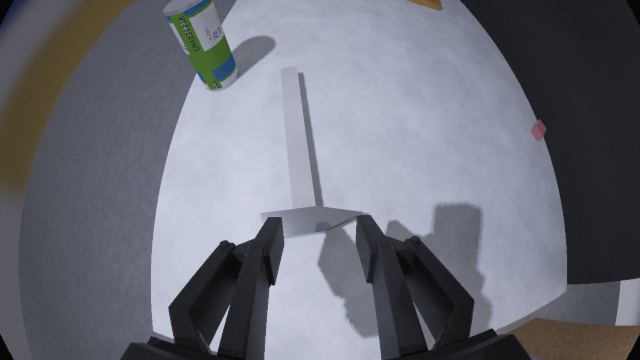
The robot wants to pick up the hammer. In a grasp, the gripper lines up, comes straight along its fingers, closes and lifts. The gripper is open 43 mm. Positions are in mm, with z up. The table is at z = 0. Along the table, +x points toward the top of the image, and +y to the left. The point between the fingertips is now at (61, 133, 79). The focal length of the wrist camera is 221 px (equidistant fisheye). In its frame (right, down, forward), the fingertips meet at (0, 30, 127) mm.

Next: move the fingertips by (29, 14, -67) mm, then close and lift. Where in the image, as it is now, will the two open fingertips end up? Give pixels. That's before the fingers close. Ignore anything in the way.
(281, 206) and (328, 205)

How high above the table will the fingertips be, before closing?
12 mm

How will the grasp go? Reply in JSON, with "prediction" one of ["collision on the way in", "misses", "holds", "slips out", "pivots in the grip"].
{"prediction": "collision on the way in"}

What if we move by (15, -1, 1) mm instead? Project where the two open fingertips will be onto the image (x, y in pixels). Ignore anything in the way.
(286, 205) and (357, 204)

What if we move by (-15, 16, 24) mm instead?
(243, 254) and (332, 255)
